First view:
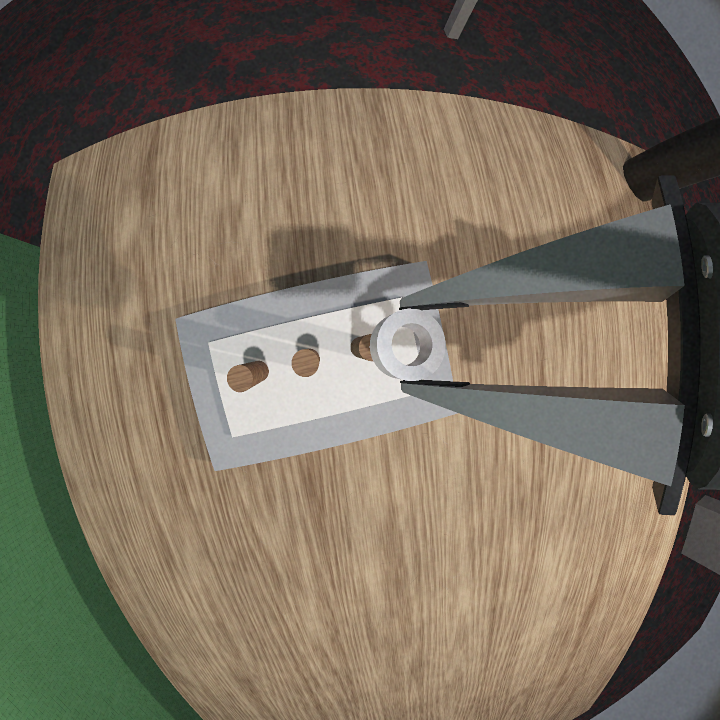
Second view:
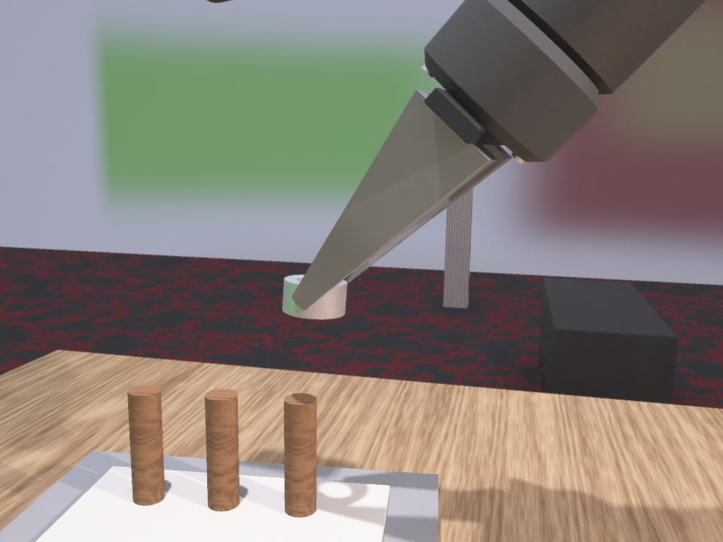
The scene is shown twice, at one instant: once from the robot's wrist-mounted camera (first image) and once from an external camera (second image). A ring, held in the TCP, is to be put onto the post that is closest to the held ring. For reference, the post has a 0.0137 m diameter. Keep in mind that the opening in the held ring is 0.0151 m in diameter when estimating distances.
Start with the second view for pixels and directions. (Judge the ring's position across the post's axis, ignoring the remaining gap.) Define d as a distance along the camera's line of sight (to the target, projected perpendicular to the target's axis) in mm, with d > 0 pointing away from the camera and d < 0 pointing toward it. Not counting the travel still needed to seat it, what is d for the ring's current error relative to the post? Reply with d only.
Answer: -1.6
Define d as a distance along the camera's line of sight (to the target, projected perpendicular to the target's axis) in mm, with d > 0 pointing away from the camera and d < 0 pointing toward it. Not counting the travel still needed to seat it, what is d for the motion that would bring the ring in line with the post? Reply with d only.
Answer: 1.6
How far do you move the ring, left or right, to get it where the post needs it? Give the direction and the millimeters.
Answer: 5.5 mm left
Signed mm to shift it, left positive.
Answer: 5.5 mm
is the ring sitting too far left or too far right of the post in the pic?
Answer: too far right
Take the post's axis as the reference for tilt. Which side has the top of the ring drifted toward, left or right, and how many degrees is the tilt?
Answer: Right, 4°
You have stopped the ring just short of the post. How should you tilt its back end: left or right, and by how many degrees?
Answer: Left, 4°
